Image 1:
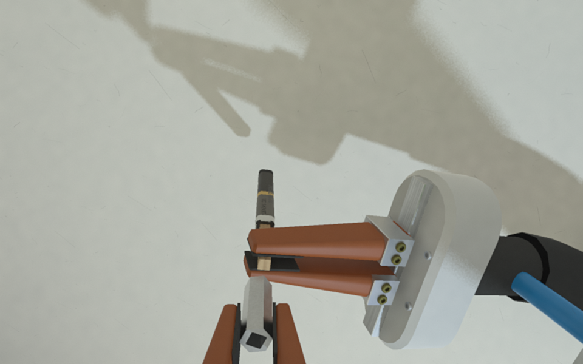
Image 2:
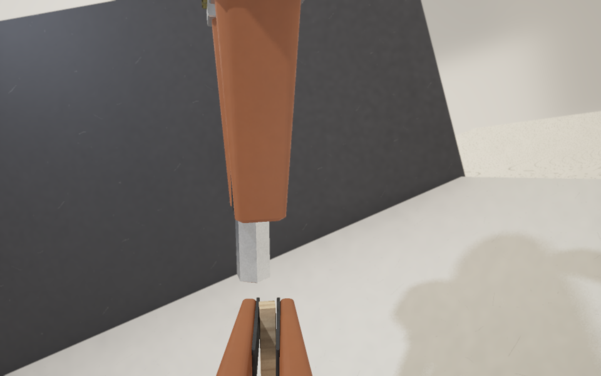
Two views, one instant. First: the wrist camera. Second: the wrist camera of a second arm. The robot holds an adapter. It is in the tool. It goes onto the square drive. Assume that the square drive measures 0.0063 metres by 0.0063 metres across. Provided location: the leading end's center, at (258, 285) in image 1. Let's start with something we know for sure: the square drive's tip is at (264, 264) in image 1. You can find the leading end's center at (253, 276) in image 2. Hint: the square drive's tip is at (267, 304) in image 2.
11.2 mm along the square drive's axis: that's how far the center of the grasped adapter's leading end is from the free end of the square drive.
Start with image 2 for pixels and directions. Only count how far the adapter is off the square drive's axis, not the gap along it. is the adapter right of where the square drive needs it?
no
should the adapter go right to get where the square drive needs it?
yes
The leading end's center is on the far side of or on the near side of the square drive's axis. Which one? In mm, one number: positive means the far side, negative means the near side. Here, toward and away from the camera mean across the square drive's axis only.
+2
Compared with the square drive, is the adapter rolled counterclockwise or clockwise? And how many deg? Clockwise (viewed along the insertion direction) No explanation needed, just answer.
19° clockwise
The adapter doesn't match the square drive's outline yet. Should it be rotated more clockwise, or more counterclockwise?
It should be rotated more counterclockwise.
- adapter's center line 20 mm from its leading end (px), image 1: (257, 313)
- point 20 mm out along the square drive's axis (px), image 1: (263, 288)
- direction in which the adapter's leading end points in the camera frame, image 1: [-0.06, -0.36, 0.93]
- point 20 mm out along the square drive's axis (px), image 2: (266, 256)
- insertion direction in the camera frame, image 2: [0.00, 0.98, 0.18]
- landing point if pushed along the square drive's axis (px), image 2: (254, 302)
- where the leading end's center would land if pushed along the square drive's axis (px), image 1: (258, 272)
